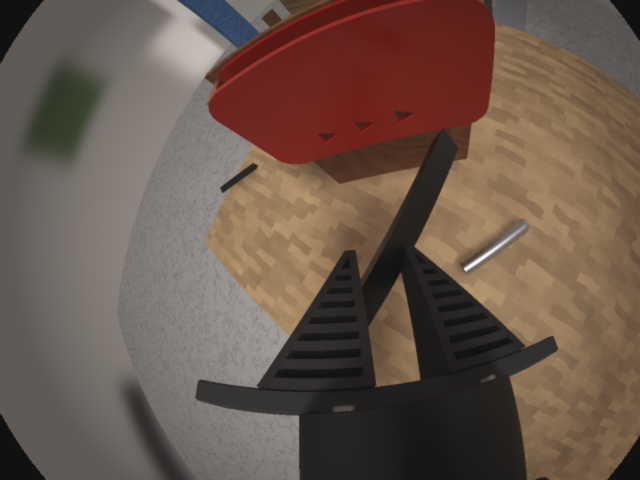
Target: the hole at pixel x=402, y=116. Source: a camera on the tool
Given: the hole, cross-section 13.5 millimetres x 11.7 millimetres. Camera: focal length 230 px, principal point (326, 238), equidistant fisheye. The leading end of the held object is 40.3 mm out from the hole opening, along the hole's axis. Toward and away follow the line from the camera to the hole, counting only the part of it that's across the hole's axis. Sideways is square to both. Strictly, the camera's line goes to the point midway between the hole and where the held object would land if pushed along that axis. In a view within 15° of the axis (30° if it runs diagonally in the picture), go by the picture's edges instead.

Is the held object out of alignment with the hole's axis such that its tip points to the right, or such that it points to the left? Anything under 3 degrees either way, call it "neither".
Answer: Right
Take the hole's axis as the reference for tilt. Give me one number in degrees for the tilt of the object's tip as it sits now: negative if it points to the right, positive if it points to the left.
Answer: -32°
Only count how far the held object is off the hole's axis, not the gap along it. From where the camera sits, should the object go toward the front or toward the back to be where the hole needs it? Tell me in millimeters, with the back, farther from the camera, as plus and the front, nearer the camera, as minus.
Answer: +25.8 mm
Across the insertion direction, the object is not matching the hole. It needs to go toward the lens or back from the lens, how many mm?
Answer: Back from the lens, 25.8 mm.
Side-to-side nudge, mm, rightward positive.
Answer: -18.6 mm
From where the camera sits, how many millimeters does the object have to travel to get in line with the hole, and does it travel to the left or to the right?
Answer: 18.6 mm, to the left
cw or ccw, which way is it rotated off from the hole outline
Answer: cw
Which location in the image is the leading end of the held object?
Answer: (444, 139)
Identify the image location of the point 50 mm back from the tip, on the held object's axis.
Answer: (398, 235)
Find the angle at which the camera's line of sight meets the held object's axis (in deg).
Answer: 52 degrees
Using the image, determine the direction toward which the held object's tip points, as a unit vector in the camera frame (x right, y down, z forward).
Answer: [0.50, -0.86, 0.04]
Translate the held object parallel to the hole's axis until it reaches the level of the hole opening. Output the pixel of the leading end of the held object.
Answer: (422, 81)
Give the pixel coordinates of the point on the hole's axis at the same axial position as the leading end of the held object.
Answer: (415, 170)
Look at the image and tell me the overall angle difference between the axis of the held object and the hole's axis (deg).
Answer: 34 degrees
